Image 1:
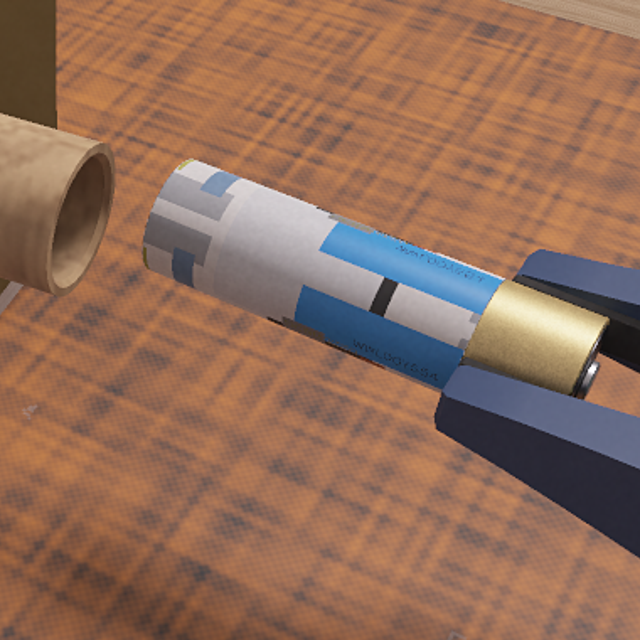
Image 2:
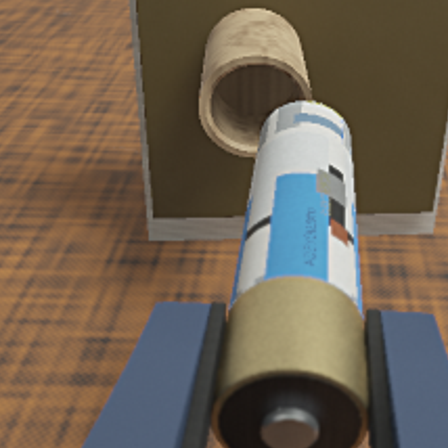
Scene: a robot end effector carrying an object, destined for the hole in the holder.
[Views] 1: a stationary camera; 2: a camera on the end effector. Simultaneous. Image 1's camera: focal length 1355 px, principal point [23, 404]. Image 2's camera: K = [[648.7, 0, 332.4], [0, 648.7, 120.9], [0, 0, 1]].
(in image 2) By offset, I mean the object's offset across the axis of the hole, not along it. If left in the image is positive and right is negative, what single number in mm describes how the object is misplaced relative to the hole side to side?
-9.3 mm
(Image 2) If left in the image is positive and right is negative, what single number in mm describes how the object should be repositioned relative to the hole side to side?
+9.3 mm
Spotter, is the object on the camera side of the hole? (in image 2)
No
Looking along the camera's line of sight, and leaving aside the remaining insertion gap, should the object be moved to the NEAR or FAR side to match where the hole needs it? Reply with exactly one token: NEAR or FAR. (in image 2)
NEAR
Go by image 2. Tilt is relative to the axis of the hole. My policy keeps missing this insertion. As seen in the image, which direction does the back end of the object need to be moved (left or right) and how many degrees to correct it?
Right, 7 degrees
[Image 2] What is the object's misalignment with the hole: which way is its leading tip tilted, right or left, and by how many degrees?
Right, 7 degrees
